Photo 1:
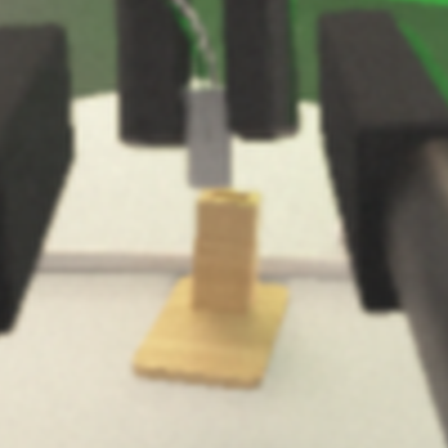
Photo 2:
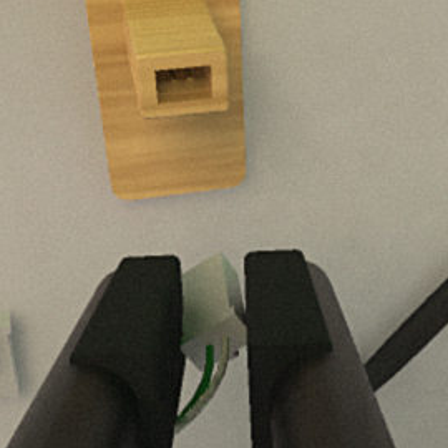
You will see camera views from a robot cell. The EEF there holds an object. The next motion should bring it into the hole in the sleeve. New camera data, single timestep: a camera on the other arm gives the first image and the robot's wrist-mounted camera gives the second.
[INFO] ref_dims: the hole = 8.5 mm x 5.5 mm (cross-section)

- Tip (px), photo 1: (209, 187)
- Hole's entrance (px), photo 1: (230, 195)
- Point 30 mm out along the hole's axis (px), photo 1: (237, 61)
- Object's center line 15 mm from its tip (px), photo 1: (208, 110)
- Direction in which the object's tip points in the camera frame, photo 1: [0.01, 1.00, 0.04]
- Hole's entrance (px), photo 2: (184, 84)
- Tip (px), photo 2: (208, 273)
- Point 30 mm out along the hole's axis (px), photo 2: (217, 185)
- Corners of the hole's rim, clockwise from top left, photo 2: (154, 70), (210, 64), (212, 98), (157, 104)
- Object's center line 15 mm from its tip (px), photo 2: (214, 325)
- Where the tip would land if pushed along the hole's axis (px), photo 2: (198, 238)
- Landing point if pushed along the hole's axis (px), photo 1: (206, 236)
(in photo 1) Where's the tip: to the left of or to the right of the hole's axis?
Left
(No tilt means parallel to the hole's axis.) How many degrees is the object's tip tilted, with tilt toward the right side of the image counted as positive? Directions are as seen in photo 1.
4°
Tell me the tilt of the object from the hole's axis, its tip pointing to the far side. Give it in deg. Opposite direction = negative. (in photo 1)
-7
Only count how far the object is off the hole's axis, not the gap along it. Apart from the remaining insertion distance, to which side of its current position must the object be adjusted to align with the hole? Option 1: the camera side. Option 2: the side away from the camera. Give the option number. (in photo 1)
2
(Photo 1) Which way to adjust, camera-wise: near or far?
Far.
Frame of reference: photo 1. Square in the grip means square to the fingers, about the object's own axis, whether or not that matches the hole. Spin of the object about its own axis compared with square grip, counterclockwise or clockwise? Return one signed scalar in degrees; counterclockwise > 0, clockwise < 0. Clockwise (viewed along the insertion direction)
30
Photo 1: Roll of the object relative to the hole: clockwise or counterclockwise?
Counterclockwise
